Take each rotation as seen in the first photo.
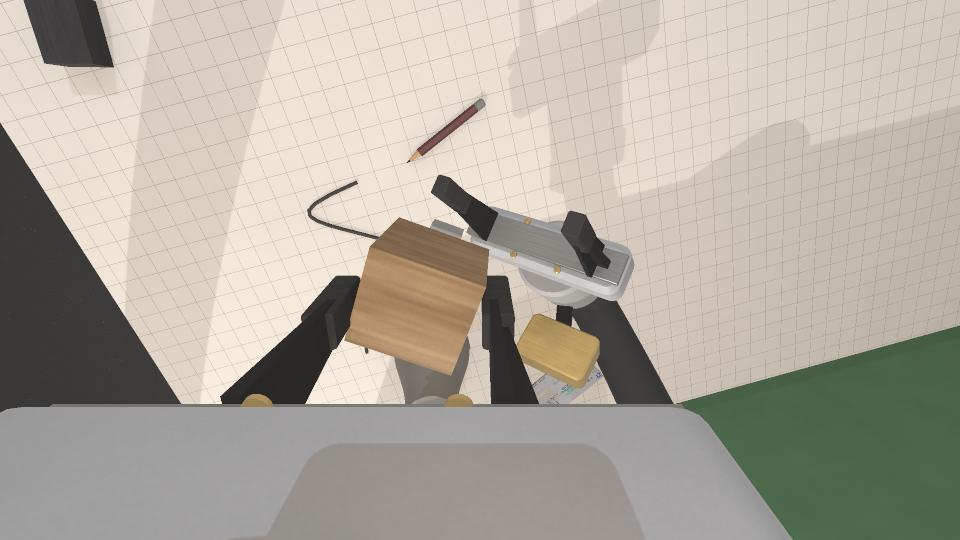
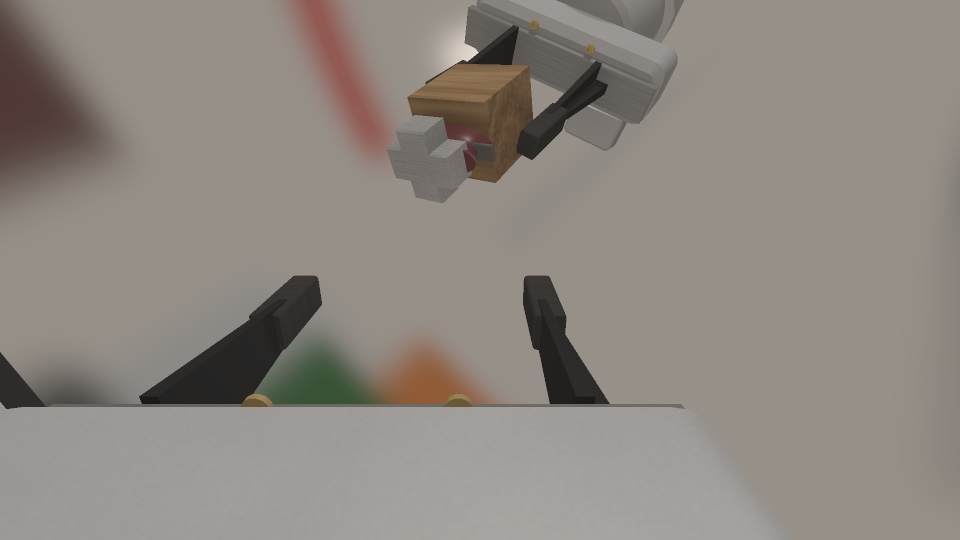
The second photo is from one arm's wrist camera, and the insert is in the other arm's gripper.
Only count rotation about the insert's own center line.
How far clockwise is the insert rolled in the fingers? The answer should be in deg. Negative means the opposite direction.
20
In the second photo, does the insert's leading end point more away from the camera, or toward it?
toward
